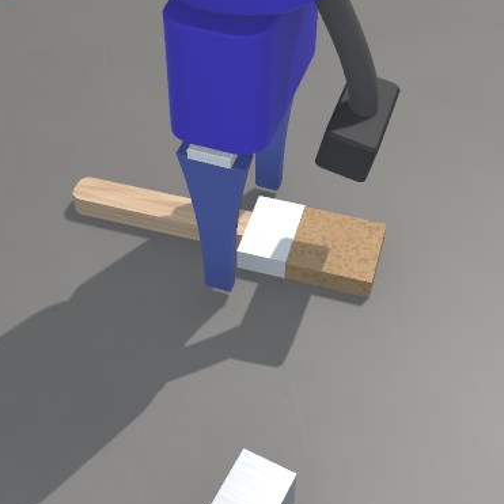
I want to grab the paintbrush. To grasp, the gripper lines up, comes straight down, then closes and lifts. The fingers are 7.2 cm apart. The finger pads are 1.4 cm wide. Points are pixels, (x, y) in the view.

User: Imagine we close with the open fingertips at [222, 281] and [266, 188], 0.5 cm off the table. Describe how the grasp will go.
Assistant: It's held firmly, and lifts cleanly.
